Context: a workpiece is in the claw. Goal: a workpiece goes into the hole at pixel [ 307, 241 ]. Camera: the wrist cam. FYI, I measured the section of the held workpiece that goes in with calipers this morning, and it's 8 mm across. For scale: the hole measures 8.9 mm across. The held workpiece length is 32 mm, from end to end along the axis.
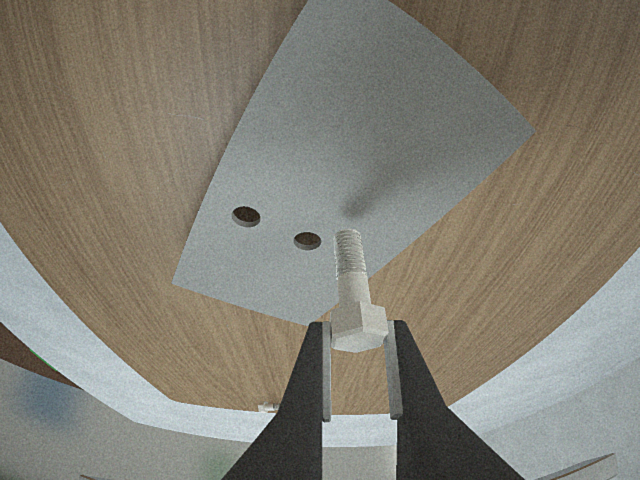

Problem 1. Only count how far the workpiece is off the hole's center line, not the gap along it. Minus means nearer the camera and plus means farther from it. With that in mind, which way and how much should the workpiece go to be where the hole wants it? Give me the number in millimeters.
+10.0 mm

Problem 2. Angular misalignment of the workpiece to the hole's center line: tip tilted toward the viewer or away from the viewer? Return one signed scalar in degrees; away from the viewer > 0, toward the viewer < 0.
-1

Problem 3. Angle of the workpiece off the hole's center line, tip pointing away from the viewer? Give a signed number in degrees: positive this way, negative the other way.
-1

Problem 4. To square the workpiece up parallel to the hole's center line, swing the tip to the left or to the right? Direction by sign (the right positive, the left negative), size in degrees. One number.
3

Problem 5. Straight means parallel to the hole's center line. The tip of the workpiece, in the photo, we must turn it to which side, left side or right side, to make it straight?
right

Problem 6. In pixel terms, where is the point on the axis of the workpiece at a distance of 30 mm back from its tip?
(358, 336)

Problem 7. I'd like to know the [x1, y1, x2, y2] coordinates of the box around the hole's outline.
[293, 231, 321, 250]

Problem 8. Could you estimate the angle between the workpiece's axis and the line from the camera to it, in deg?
50°

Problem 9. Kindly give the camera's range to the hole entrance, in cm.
10.5 cm

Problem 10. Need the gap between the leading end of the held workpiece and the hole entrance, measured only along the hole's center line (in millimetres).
7.3 mm

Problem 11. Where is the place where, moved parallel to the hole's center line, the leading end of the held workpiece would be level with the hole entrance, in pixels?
(345, 218)
